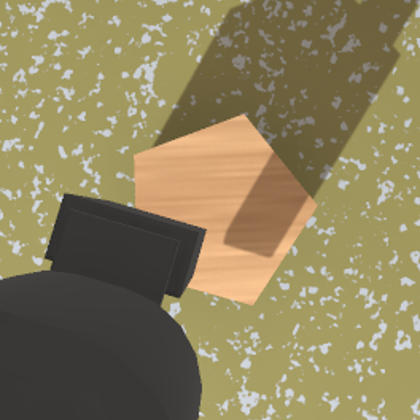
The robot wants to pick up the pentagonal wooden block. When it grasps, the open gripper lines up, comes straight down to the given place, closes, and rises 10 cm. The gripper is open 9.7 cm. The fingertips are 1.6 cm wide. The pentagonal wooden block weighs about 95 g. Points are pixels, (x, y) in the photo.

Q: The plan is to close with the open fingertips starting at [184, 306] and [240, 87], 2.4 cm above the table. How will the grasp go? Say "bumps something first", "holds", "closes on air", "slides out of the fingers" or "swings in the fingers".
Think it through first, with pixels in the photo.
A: Way in: clear.
The fingers overlap it by 1.5 cm from their tips.
Width at the pads: 7.4 cm
Once gripped, the pads press on it head-on.
Weight: about 95 g
Center of mass: [217, 210], 0.5 cm horizontally from the middle of where it's gripped
The pads can hold that.
Answer: holds
